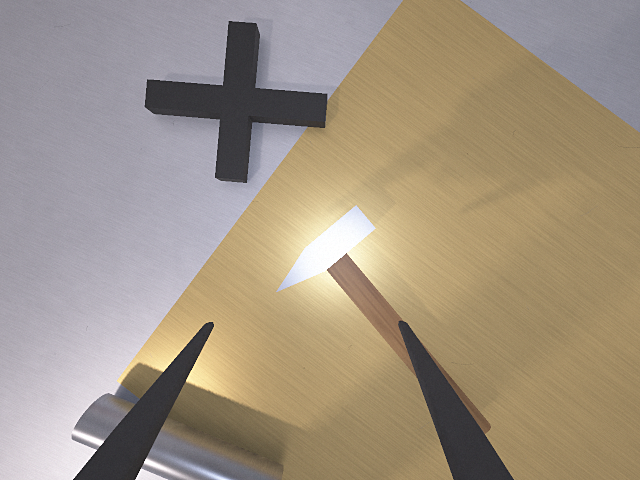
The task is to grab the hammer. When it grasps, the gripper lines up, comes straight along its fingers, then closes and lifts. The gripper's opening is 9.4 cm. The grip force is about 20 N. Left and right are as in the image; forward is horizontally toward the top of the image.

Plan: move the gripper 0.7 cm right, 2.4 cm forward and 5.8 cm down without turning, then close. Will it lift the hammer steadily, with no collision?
No.
